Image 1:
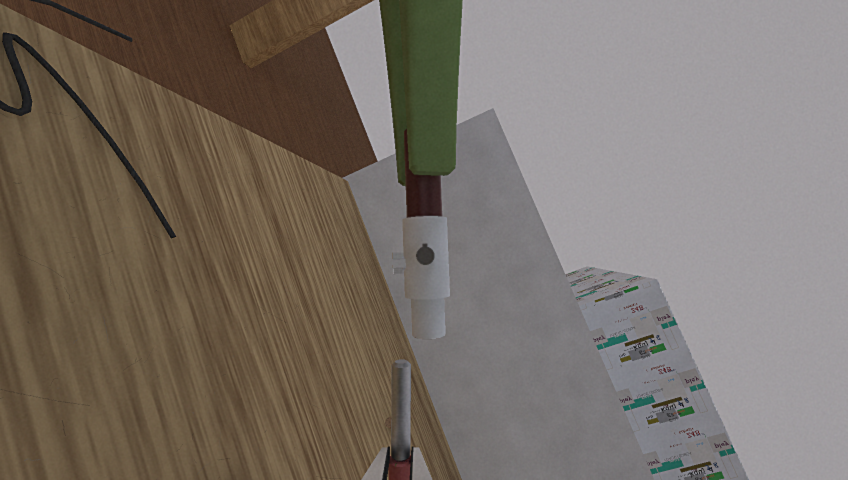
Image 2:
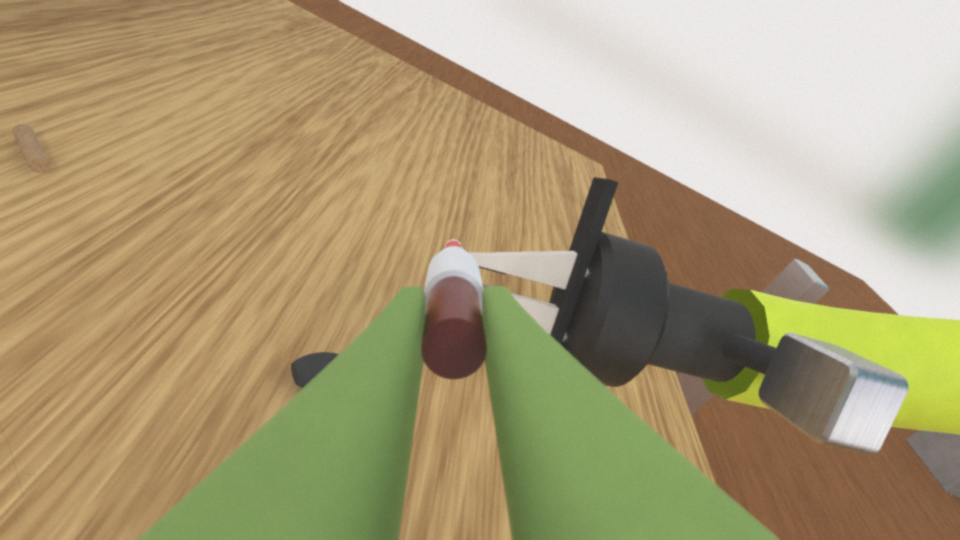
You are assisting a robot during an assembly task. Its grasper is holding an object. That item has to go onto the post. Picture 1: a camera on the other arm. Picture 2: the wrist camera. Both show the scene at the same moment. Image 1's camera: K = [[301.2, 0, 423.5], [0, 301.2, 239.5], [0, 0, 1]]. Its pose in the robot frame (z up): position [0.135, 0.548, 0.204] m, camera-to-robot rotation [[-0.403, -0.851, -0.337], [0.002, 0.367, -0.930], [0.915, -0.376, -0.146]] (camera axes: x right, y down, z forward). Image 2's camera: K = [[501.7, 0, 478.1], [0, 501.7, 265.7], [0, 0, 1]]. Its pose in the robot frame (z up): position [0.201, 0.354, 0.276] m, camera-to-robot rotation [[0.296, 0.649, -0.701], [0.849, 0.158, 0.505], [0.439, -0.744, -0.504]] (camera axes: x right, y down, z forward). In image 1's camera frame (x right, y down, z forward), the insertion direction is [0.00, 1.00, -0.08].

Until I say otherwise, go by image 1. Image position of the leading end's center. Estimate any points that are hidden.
x=428, y=334
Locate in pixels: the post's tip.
x=401, y=361
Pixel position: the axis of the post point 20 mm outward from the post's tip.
x=401, y=312
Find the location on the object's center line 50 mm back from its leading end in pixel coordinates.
x=424, y=215
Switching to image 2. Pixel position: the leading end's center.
x=453, y=263
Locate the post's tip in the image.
x=447, y=284
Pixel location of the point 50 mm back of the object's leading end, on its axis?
x=453, y=301
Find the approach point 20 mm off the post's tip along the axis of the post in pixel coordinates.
x=445, y=296
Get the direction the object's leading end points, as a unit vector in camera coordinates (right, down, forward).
[-0.05, -0.24, 0.97]
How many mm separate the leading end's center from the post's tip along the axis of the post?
10.7 mm
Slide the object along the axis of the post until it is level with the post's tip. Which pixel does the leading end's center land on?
x=454, y=258
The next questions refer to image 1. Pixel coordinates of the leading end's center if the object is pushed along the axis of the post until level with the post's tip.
x=428, y=361
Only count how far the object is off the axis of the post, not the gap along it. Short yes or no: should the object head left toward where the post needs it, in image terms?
Yes
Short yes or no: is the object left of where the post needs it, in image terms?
No
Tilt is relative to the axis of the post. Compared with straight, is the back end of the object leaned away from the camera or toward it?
Toward the camera
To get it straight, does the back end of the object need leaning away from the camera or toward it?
Away from the camera
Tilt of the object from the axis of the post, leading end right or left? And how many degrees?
Right, 2 degrees
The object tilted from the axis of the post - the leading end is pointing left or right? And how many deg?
Right, 2 degrees
